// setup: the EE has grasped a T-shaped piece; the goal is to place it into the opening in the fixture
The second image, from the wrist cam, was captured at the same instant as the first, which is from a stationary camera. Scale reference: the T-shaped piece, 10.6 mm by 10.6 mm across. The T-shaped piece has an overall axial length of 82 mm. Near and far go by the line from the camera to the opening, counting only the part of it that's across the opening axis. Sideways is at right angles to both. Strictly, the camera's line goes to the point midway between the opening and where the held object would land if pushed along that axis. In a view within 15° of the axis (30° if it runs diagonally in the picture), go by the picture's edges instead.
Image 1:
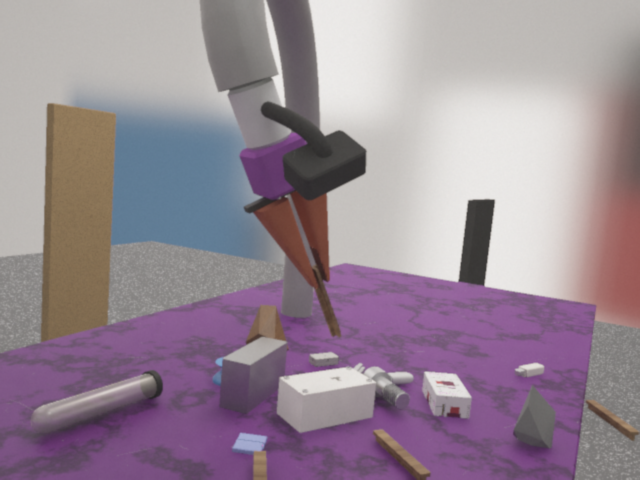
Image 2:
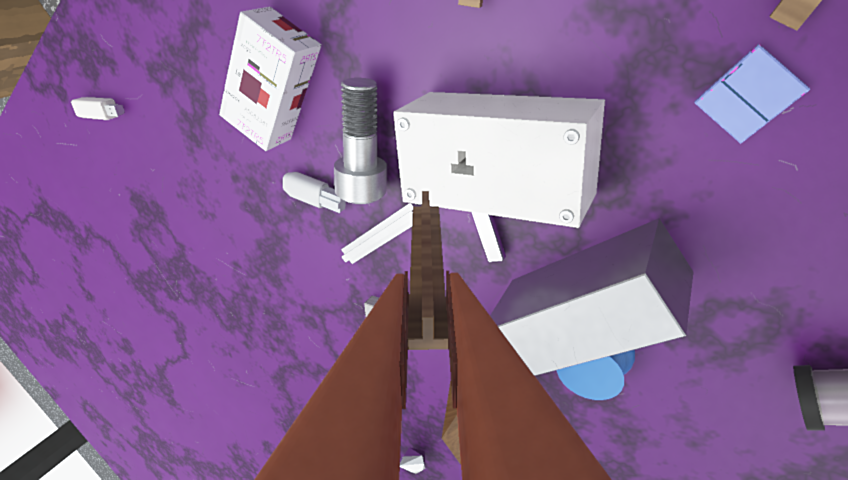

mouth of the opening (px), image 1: [337, 379]
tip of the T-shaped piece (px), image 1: [338, 335]
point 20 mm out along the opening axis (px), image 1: [338, 361]
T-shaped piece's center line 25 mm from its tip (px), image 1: [331, 315]
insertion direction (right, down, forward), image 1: [-0.09, 0.99, 0.13]
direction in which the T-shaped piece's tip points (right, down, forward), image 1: [0.30, 0.88, 0.37]
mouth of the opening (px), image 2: [462, 162]
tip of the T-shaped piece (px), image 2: [425, 202]
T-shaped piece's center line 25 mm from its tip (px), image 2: [426, 231]
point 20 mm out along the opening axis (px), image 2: [444, 178]
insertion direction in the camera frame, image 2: [0.46, -0.46, 0.76]
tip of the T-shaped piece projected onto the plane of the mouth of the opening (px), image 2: [473, 159]
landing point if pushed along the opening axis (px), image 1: [333, 380]

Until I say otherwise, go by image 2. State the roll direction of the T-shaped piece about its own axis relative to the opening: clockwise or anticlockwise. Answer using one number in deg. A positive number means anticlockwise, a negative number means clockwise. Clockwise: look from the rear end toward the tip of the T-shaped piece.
-3

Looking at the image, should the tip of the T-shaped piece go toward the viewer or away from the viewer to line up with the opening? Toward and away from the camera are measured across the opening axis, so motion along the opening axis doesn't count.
away

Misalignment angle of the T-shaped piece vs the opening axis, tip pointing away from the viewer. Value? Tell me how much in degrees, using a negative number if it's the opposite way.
21

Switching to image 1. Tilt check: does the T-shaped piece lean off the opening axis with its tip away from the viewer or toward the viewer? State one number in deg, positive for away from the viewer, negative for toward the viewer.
18
